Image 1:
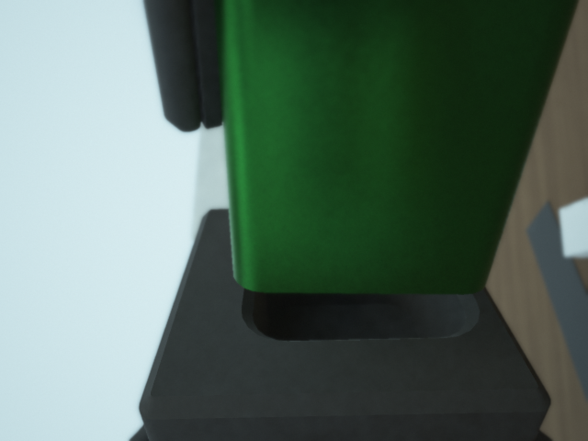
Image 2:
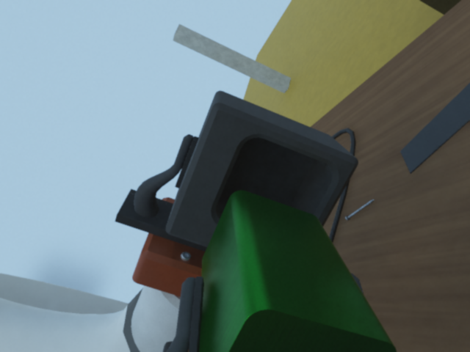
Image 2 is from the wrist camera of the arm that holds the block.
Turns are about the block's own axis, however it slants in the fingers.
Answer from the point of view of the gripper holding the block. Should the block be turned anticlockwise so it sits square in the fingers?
yes

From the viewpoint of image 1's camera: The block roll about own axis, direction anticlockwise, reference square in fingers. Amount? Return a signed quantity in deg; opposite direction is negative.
-25

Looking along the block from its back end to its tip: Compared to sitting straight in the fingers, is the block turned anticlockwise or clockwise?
clockwise

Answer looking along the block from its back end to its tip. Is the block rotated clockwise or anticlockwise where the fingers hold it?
clockwise
